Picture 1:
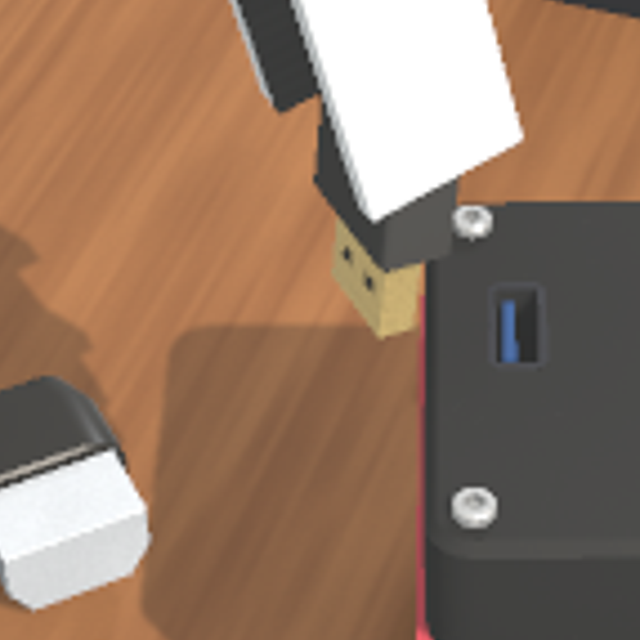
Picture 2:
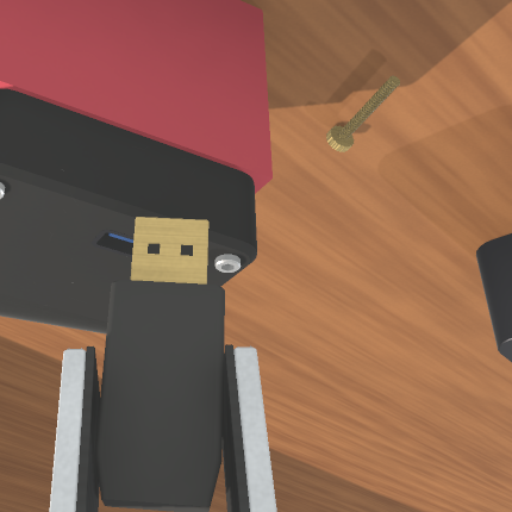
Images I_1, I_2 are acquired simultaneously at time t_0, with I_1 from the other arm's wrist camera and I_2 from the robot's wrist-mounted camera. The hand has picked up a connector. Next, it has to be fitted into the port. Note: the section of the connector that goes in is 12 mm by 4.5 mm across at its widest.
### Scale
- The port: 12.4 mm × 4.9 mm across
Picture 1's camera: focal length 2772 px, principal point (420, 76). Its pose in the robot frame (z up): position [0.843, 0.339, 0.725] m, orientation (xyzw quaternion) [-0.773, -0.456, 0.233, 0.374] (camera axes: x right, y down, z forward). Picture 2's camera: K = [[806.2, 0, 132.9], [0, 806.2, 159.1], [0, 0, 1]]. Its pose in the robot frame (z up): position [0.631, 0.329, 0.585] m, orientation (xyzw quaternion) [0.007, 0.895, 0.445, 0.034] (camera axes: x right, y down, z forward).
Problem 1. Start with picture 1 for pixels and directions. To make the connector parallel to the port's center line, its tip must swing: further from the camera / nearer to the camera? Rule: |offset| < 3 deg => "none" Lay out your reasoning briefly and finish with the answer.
If it were straight, the connector would be seen about 48° from end-on
It's seen about 49° from end-on
Its back end leans 49 - 48 = 1° further from the camera, so its tip points nearer to the camera
Answer: none
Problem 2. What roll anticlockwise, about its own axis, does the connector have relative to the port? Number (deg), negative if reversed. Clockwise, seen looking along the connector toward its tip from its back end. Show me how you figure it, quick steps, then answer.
Across its tip, its midline runs from (354, 307) to (389, 297)
Matched to the port, that would run from (352, 300) to (391, 303)
So it's rolled about 29° anticlockwise
Answer: 29
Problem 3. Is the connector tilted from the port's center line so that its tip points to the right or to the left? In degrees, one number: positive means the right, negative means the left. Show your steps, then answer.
Tip at (371, 302)
10 mm back along its center line: (379, 234)
If it were straight, that would be at (369, 235)
The difference has a component of 10.0 px to the right
At about 8.99 px/mm, that's 10.0 / 8.99 = 1.1 mm
Its back end leans asin(1.1 / 10) = 6° that way, so its tip points to the left
Answer: -6
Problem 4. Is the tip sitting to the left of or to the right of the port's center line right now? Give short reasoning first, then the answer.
Tip at (371, 302), port at (517, 325)
Gap along the axis ≈ 4.1 mm
Pushed straight in, it lands at (372, 328)
Its miss has a component of 144.6 px to the left
Scale that way ≈ 8.75 px/mm
Offset = 144.6 / 8.75 = 16.5 mm
Answer: Left
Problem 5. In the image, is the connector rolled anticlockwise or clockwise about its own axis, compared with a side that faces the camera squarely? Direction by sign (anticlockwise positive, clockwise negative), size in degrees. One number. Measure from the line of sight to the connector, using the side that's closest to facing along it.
31
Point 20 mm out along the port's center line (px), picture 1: (517, 191)
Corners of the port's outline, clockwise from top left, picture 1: (495, 288), (537, 288), (540, 362), (496, 363)
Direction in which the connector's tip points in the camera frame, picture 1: [-0.09, 0.81, 0.59]
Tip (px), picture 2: (172, 223)
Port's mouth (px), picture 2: (131, 247)
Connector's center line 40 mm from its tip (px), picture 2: (157, 479)
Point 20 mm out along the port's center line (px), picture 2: (124, 349)
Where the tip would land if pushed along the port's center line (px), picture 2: (172, 203)
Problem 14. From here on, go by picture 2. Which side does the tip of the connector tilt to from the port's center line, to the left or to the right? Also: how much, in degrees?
Right, 1 deg
